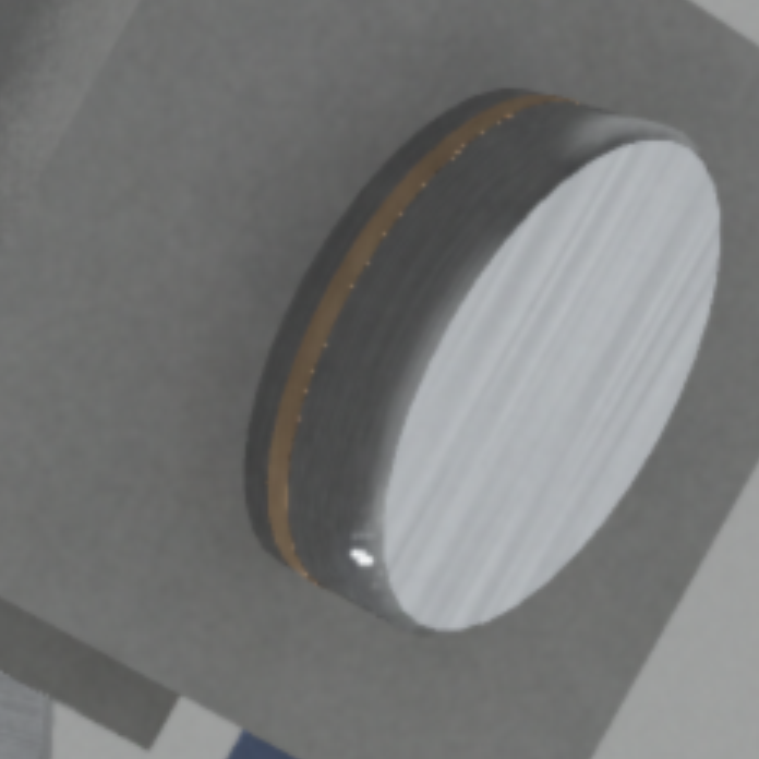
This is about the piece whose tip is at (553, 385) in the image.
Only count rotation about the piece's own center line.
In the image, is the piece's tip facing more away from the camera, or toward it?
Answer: Toward

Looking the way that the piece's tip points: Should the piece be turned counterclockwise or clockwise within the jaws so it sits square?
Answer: Clockwise

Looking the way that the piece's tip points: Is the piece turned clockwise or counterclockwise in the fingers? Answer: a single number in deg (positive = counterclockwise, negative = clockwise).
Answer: +11
